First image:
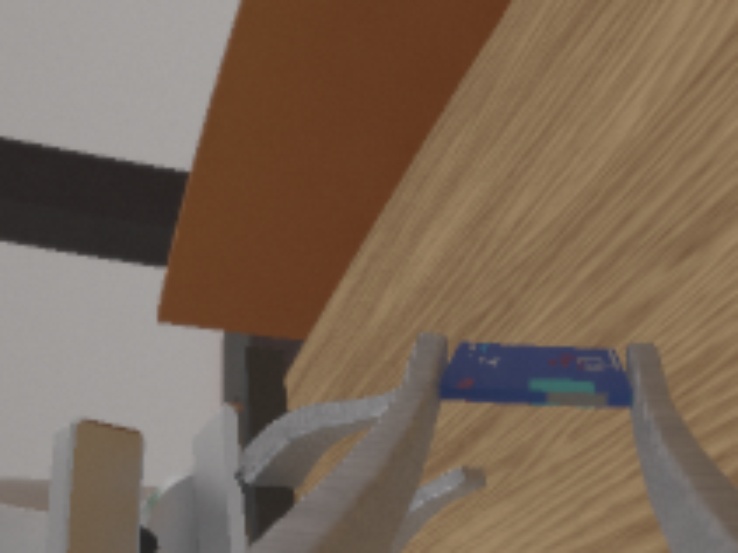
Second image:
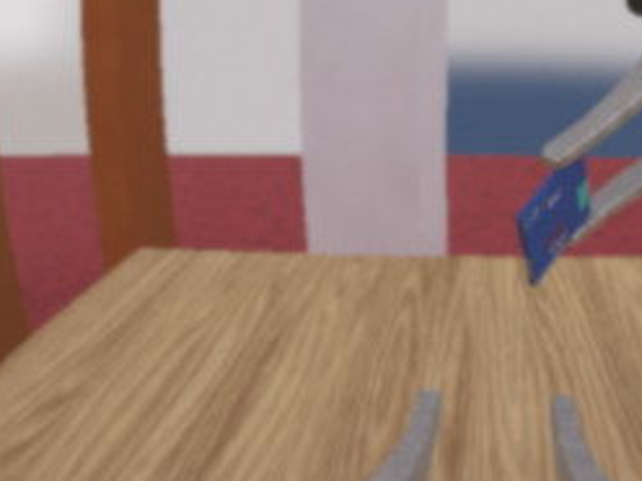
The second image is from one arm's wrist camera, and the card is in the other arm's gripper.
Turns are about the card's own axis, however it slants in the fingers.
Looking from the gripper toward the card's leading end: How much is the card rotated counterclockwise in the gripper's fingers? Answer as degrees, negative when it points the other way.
0
